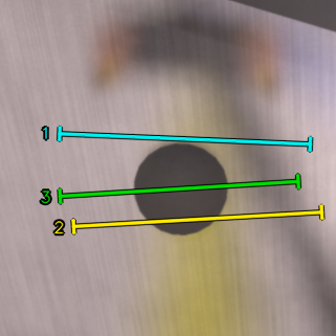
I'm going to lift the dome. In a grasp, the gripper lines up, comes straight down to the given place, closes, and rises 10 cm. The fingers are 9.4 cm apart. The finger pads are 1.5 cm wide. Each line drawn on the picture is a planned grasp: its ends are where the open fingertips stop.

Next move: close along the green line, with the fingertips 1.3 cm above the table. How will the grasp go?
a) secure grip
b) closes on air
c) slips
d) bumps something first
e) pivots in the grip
c
